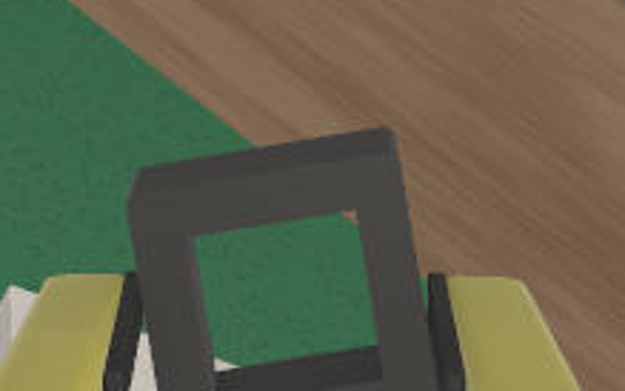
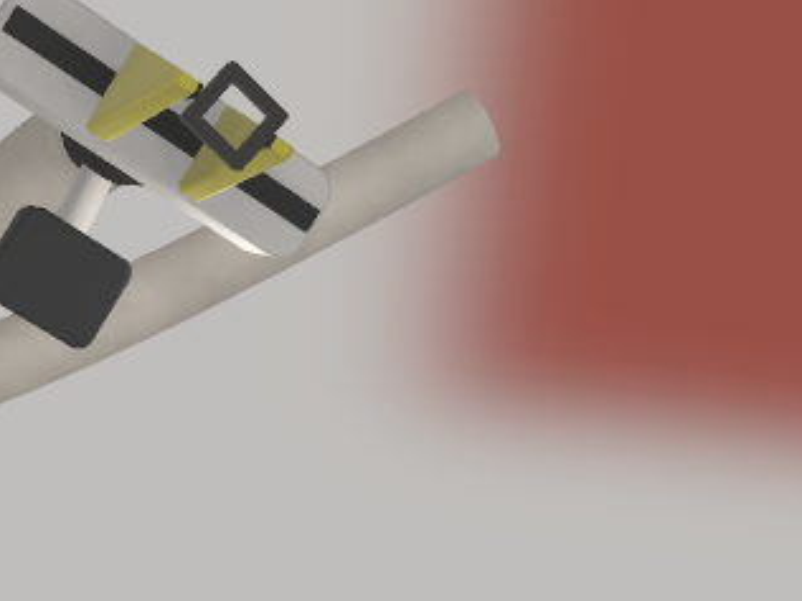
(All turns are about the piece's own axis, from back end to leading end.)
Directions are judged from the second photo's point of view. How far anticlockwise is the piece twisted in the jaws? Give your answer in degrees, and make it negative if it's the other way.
-10
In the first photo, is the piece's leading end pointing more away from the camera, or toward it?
Away
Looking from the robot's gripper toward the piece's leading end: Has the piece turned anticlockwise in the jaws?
Yes
